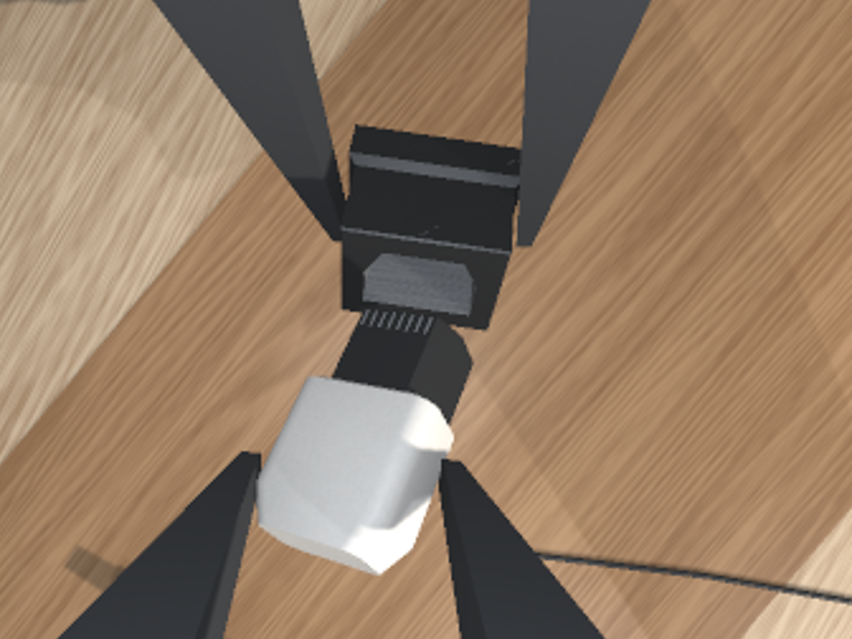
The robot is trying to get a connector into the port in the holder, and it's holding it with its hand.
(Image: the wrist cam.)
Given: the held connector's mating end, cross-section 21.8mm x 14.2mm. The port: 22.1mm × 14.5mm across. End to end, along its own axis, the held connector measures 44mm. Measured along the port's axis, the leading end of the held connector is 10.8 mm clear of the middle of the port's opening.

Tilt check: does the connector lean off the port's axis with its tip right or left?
Right

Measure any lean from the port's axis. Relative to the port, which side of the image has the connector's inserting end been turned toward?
Right

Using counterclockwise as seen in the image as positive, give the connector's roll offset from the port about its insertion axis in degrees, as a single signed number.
23

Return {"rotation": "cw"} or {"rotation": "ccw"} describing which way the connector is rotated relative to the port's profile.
{"rotation": "ccw"}

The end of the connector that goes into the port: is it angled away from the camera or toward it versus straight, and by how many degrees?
Toward the camera, 8°

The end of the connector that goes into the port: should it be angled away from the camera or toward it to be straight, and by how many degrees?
Away from the camera, 8°

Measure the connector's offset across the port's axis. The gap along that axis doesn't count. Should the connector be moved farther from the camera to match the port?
No

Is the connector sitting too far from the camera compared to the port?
Yes

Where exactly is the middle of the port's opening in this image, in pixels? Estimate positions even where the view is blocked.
(419, 284)

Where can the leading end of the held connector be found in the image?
(412, 333)

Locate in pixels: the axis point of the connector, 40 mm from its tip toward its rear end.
(328, 527)

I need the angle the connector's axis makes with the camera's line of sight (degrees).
62 deg

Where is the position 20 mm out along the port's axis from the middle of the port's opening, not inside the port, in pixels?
(407, 368)

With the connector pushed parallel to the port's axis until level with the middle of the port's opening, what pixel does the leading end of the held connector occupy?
(418, 289)
